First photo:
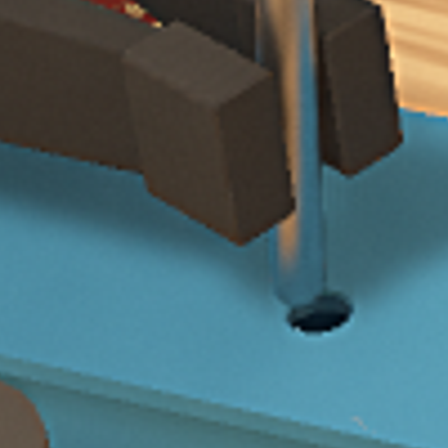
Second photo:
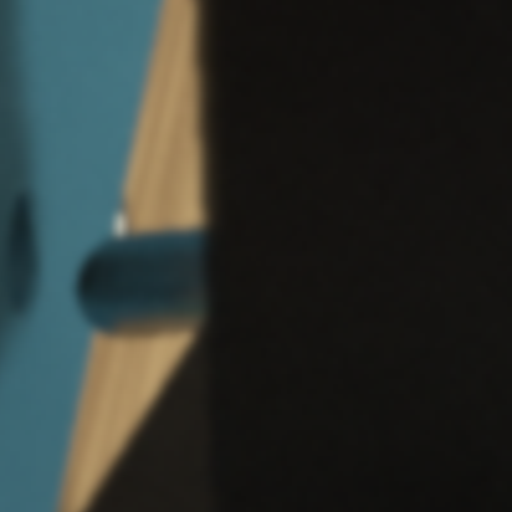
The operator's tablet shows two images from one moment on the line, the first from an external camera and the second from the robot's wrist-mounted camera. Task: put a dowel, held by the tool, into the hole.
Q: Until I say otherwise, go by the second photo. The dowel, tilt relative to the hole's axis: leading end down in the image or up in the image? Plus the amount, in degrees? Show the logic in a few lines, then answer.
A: Leading end at [77, 290]
10 mm back along its center line: [225, 276]
If it were straight, that would be at [225, 285]
The difference has a component of 9.8 px up in the image
At about 15.28 px/mm, that's 9.8 / 15.28 = 0.6 mm
Its tail end leans asin(0.6 / 10) = 3° that way, so its leading end points down in the image
Answer: down, 3°
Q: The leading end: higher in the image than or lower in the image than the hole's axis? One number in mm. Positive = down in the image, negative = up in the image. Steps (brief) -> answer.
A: Leading end at [77, 290], hole at [25, 254]
Gap along the axis ≈ 3.3 mm
Pushed straight in, it lands at [28, 292]
Its miss has a component of 38.4 px down in the image
Scale that way ≈ 15.35 px/mm
Offset = 38.4 / 15.35 = 2.5 mm
Answer: 2.5
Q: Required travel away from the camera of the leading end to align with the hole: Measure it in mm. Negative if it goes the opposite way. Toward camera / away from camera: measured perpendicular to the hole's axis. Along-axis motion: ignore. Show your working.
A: The second photo: leading end at [77, 290], hole at [25, 254]
The first photo: leading end at [299, 301], hole at [319, 311]
Let g be the gap along the axis, d the offset away from the second photo's camera, and s the offset downward in the second photo
s ≈ 2.5 mm
In the second photo it looks 3.5 mm out along the axis: 0.97 g + 0.25 d = 3.5
In the first photo it looks 1.6 mm out along the axis: 0.79 g - 0.6 d - 0.11 s = 1.6
Solving: g = 3.3 mm, d = 1.2 mm
Answer: -1.2
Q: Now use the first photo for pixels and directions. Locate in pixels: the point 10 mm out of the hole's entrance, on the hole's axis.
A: [310, 248]
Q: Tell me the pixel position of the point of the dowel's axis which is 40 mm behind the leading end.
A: [286, 37]
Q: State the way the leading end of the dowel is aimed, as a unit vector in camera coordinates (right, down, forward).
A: [-0.06, 0.87, 0.50]
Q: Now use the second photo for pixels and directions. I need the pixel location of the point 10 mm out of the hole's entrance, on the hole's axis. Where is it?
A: [174, 249]
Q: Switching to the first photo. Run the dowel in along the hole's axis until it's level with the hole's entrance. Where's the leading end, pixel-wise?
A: [301, 321]
